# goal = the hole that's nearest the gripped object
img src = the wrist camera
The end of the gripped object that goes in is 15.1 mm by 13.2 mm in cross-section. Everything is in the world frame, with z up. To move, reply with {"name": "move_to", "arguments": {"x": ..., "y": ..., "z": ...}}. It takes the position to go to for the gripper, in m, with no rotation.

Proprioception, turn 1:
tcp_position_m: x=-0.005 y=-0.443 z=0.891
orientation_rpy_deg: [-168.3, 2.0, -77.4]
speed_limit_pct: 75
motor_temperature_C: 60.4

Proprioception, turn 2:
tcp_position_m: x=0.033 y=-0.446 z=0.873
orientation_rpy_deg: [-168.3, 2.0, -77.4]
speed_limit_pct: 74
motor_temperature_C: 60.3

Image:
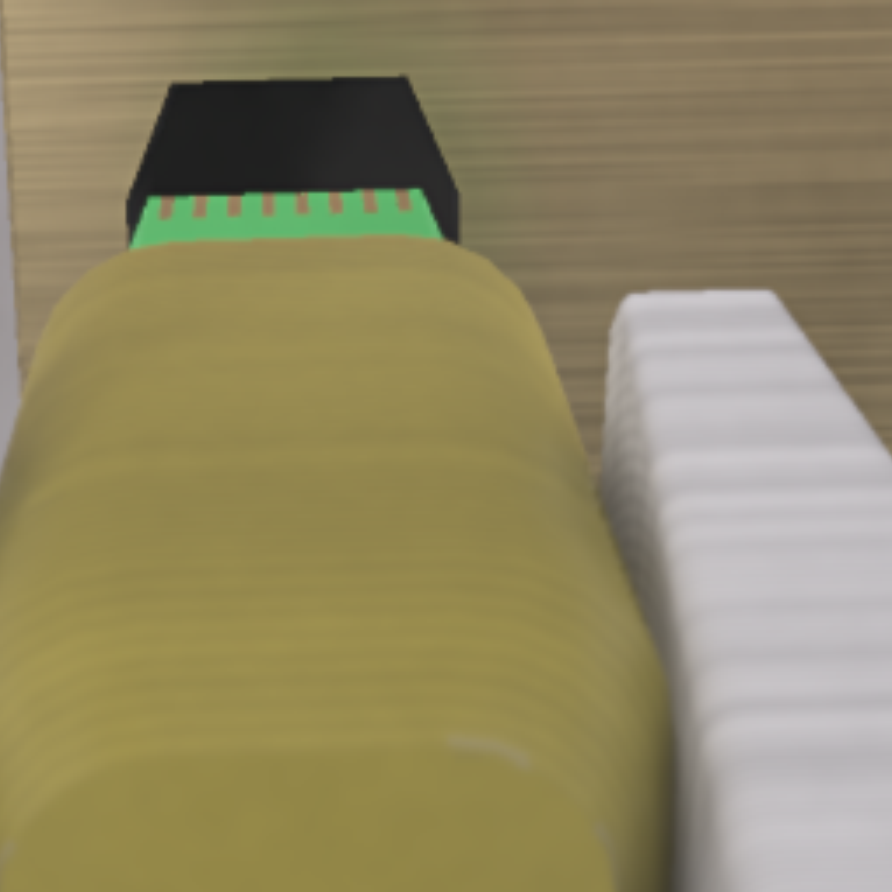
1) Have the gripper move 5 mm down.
{"name": "move_to", "arguments": {"x": 0.033, "y": -0.446, "z": 0.868}}
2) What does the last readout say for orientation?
[-168.3, 2.0, -77.4]
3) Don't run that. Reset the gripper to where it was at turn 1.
{"name": "move_to", "arguments": {"x": -0.005, "y": -0.443, "z": 0.891}}
